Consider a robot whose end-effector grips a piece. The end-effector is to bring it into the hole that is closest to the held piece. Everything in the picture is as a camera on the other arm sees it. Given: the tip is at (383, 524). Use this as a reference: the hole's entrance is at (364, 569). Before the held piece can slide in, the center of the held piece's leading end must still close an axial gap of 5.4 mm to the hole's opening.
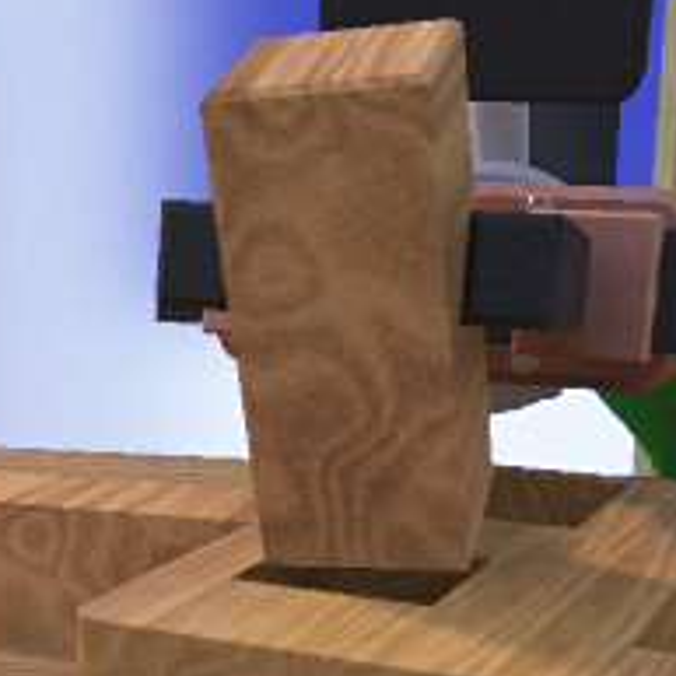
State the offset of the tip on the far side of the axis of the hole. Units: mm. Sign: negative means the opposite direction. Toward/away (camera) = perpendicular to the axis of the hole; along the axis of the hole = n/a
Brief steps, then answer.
Tip at (383, 524), hole at (364, 569)
Gap along the axis ≈ 5.4 mm
Pushed straight in, it lands at (381, 558)
Its miss has a component of 11.7 px to the far side
Scale that way ≈ 1.55 px/mm
Offset = 11.7 / 1.55 = 7.5 mm
Answer: 7.5
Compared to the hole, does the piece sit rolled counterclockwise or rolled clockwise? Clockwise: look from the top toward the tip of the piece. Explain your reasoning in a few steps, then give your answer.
Across its tip, its midline runs from (295, 524) to (474, 525)
Matched to the hole, that would run from (299, 517) to (471, 532)
So it's rolled about 9° counterclockwise
Answer: counterclockwise
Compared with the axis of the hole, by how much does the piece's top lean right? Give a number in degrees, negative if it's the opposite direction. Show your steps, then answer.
Tip at (383, 524)
50 mm back along its center line: (351, 222)
If it were straight, that would be at (396, 202)
The difference has a component of 43.5 px left
At about 6.9 px/mm, that's 43.5 / 6.9 = 6.3 mm
Its top leans asin(6.3 / 50) = 7° that way, so its tip points right
Answer: -7
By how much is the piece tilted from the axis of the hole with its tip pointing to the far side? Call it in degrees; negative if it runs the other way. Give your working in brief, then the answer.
If it were straight, the piece would be seen about 77° from end-on
It's seen about 61° from end-on
Its top leans 77 - 61 = 16° to the near side, so its tip points to the far side
Answer: 16
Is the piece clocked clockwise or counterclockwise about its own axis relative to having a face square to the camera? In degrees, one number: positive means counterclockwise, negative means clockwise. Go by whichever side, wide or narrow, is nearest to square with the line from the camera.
-13
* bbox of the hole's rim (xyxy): [229, 537, 493, 606]
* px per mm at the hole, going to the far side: 1.6
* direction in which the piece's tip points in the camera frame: [0.18, 0.88, 0.45]
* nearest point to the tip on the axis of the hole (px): (365, 535)
